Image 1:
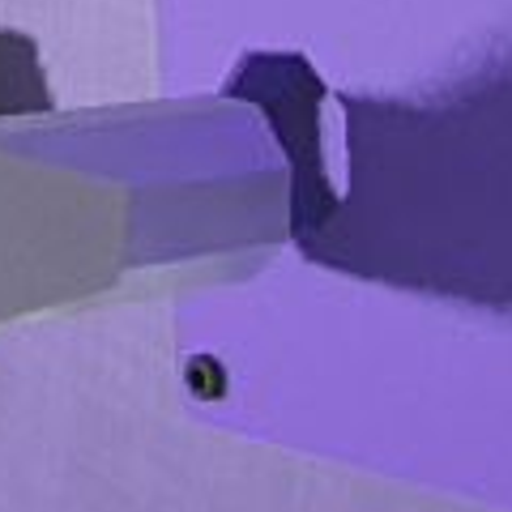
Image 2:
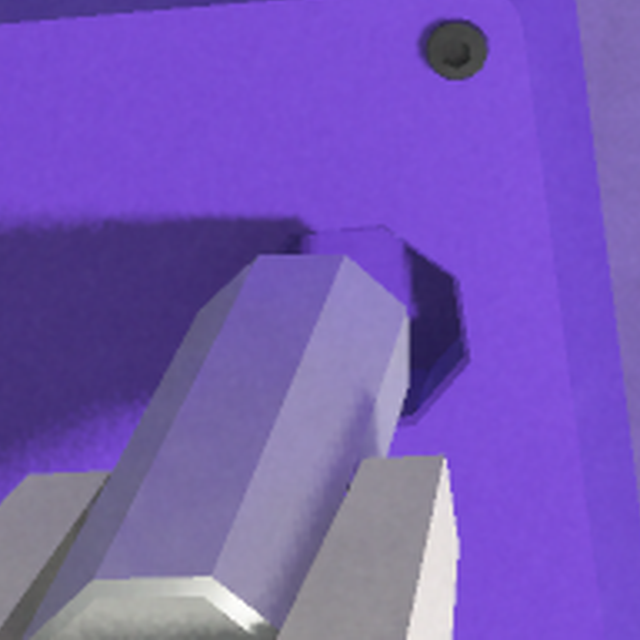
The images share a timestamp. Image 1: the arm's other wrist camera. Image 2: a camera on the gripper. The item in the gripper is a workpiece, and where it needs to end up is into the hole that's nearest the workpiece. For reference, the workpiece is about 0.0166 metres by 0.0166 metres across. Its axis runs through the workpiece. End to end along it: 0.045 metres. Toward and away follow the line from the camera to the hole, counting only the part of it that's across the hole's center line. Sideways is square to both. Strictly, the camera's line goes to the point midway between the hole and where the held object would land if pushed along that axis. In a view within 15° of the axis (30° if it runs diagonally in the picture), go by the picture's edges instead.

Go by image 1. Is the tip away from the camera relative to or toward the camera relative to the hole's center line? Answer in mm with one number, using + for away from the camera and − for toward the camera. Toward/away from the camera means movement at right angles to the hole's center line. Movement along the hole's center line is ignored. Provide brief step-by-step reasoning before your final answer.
Image 1: tip at [239, 185], hole at [277, 146]
Image 2: tip at [307, 342], hole at [353, 330]
Let g be the gap along the axis, d the offset away from image 1's camera, and s the offset downward in image 1
s ≈ 3.0 mm
In image 1 it looks 4.1 mm out along the axis: 0.74 g + 0.67 d - 0.01 s = 4.1
In image 2 it looks 2.2 mm out along the axis: 0.51 g - 0.56 d - 0.65 s = 2.2
Solving: g = 6.7 mm, d = -1.3 mm
Final answer: -1.3
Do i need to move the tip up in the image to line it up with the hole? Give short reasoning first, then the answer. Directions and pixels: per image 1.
Tip at [239, 185], hole at [277, 146]
Gap along the axis ≈ 6.7 mm
Pushed straight in, it lands at [291, 176]
Its miss has a component of 31.2 px down in the image
Scale that way ≈ 10.35 px/mm
Offset = 31.2 / 10.35 = 3.0 mm
Final answer: yes
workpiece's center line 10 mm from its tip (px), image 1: [152, 198]
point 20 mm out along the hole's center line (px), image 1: [113, 172]
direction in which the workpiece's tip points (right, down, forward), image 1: [0.87, -0.11, 0.47]
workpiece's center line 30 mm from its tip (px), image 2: [216, 559]
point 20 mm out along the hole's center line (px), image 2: [292, 458]
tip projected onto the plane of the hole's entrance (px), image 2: [327, 303]
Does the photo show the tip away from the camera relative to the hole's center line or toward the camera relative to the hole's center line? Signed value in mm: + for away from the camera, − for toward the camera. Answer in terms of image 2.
-1.4
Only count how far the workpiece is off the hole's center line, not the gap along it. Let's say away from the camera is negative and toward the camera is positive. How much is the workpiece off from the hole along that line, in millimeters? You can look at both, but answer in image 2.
+1.4 mm
